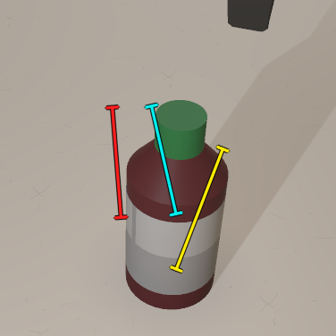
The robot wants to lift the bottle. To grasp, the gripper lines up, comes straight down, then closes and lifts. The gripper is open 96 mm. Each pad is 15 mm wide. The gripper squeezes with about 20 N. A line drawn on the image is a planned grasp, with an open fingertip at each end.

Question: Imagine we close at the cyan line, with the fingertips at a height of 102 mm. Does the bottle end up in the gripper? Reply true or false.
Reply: true
